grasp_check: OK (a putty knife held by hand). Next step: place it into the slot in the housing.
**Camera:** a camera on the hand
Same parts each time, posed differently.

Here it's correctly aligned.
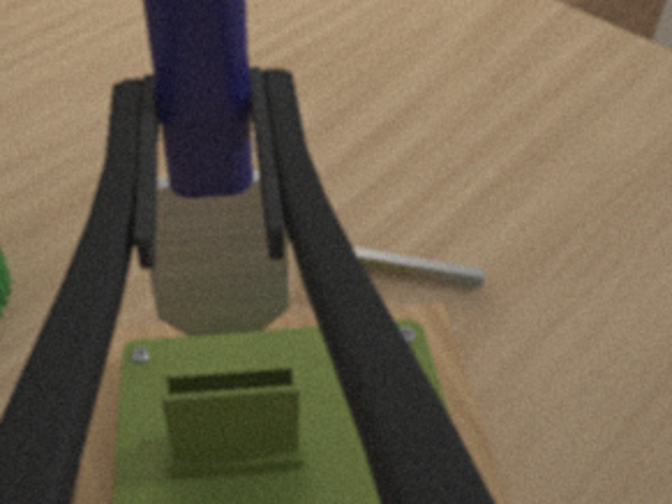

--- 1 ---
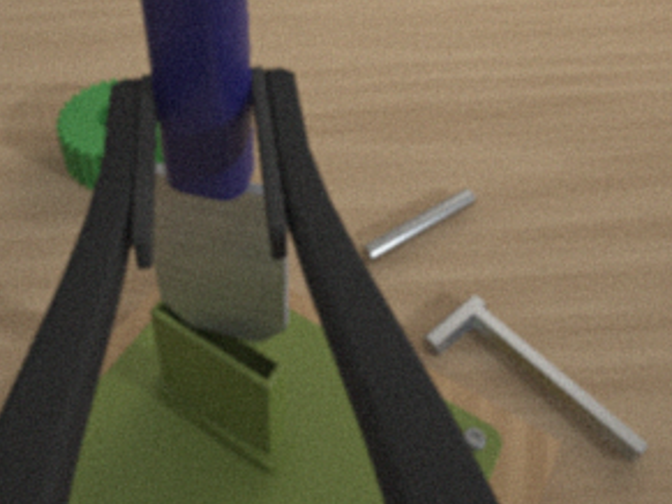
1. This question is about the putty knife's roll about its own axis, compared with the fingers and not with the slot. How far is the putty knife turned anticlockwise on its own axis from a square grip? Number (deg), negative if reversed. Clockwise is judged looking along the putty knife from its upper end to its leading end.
-21

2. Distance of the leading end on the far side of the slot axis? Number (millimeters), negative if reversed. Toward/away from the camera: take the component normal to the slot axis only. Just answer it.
0.6

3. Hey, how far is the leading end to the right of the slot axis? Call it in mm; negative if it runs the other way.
2.1

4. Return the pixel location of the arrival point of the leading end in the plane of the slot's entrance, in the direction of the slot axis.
(225, 332)

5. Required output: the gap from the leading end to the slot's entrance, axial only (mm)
0.2

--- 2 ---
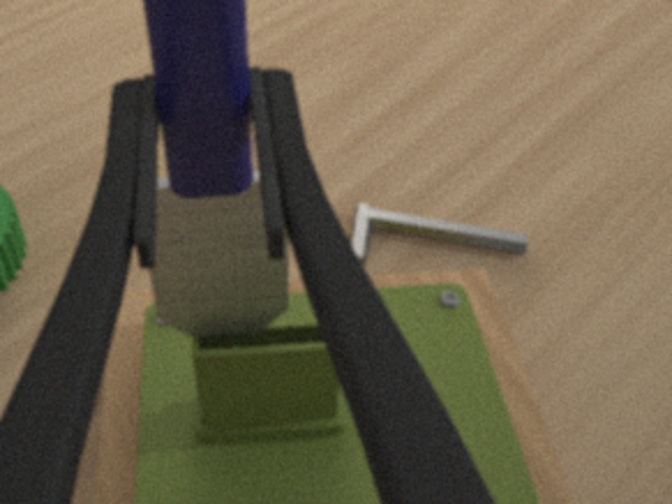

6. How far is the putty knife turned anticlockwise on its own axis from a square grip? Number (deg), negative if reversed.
0

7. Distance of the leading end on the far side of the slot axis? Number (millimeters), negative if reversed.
1.7

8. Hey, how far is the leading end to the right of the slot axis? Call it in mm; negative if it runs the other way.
-8.3

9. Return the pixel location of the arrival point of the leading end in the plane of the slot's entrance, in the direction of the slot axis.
(225, 332)

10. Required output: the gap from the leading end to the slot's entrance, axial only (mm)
0.1

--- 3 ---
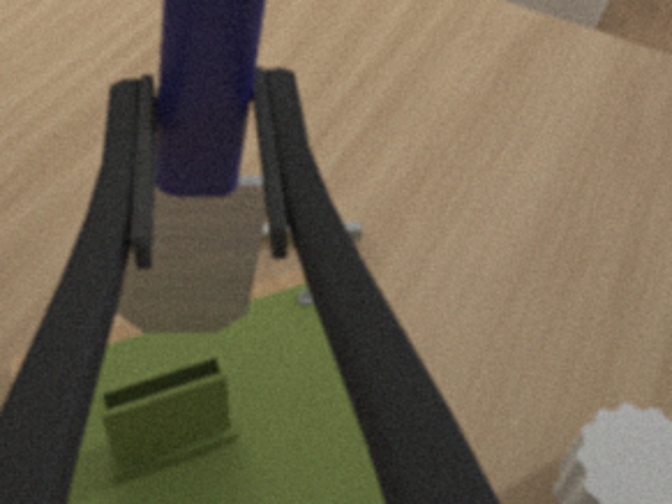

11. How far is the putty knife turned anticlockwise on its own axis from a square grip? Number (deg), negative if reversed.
0

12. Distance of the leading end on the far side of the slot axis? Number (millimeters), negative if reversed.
-4.8

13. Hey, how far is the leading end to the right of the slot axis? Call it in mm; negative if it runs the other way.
5.7

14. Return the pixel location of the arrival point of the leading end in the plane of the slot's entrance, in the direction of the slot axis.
(189, 398)

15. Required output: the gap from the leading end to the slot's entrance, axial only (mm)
30.4

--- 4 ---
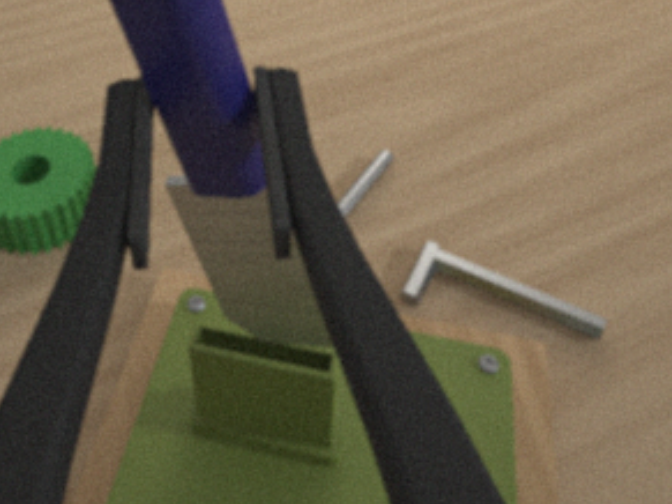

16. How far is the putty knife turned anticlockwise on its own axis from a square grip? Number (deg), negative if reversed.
-20

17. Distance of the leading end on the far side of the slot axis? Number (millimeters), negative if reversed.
-0.9

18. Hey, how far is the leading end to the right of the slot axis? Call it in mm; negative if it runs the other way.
7.1

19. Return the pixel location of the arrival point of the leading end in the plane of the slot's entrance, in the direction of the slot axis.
(297, 353)

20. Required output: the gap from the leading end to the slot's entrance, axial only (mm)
4.0

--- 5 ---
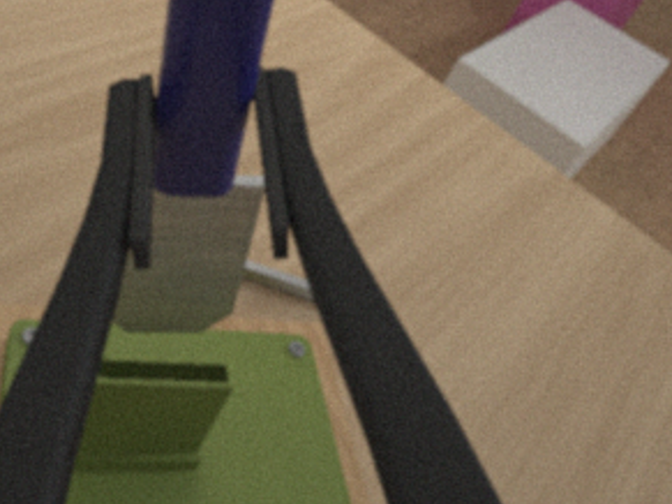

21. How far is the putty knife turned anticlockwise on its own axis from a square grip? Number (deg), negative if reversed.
2

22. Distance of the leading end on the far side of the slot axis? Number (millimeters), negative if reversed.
0.7

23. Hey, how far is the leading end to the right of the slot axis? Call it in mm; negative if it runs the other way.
-3.7

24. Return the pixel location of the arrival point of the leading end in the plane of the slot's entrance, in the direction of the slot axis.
(150, 360)

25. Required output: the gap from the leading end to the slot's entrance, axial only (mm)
11.1

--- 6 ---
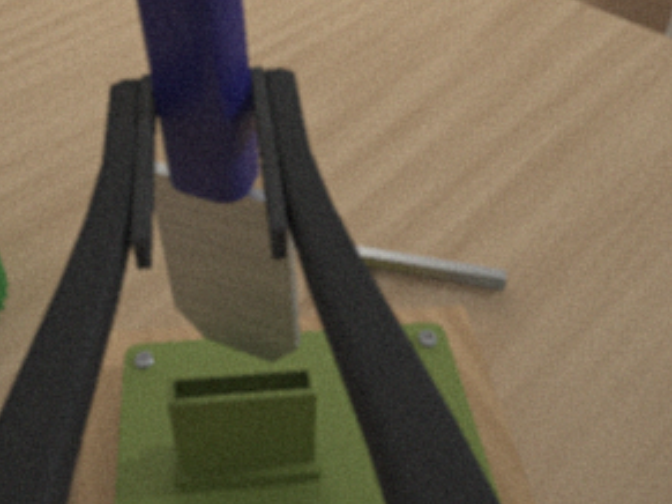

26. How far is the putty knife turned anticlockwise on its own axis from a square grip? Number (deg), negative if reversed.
-28

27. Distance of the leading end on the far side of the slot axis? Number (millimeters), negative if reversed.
2.7

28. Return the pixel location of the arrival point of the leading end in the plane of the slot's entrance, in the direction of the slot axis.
(240, 372)

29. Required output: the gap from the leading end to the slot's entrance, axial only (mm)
8.7

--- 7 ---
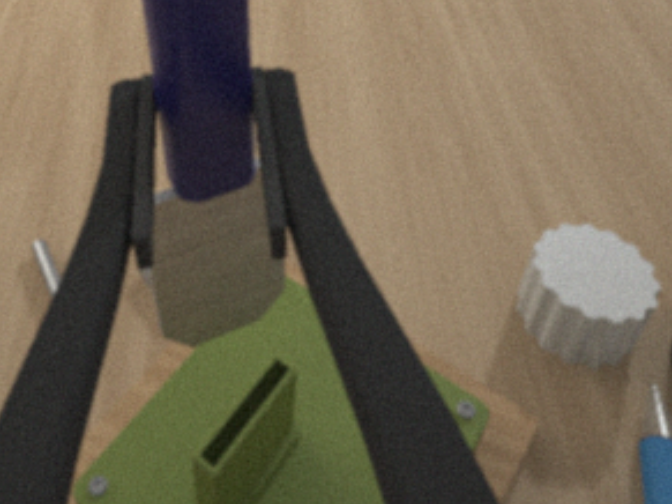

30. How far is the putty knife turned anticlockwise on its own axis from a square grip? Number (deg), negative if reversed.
20

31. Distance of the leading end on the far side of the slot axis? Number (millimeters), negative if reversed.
3.6

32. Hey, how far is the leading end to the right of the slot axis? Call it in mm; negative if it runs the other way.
-4.5

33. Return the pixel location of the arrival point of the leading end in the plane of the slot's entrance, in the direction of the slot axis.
(227, 394)

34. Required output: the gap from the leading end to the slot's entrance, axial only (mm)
24.8
